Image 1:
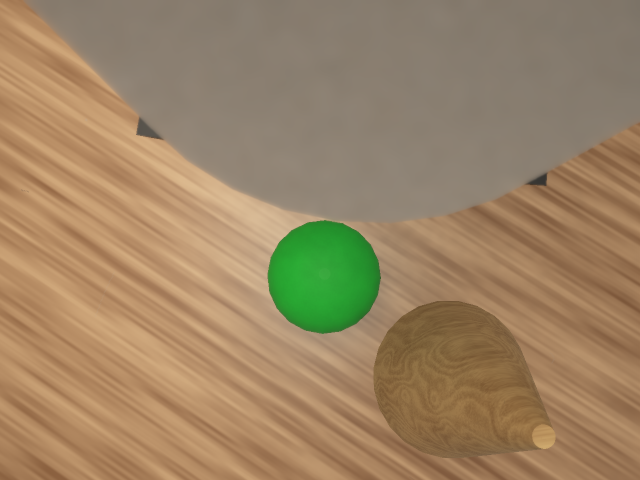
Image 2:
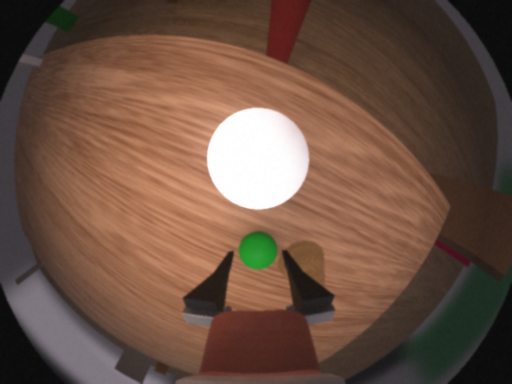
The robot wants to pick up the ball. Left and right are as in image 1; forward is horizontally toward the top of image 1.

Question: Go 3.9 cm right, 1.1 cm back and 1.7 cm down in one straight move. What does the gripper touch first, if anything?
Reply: Nothing
